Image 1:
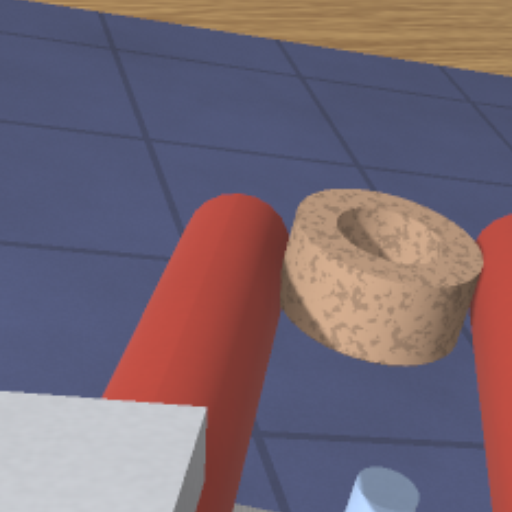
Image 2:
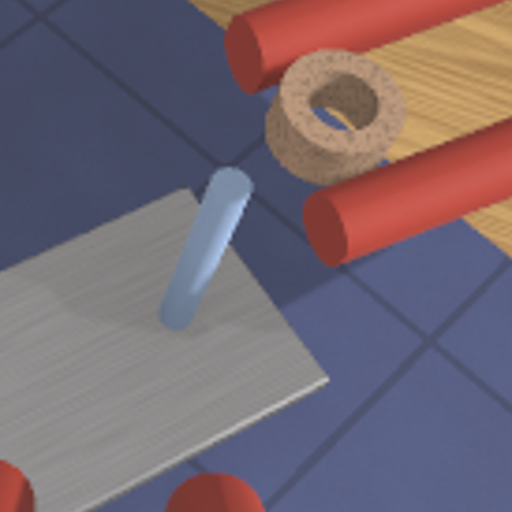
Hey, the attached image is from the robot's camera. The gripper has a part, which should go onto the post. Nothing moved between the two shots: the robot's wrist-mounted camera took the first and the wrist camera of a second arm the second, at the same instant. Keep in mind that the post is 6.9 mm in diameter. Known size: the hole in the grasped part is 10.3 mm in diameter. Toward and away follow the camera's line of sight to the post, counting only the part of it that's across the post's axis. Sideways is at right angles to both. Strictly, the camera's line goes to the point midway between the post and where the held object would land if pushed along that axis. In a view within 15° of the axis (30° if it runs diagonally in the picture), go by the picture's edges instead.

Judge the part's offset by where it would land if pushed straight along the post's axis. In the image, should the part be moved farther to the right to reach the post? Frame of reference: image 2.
No

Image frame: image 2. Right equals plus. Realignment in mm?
-10 mm

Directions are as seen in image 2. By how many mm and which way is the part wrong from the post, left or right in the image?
10 mm right

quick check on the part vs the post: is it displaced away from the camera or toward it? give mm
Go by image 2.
toward the camera, 2 mm

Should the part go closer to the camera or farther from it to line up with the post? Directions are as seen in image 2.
Farther
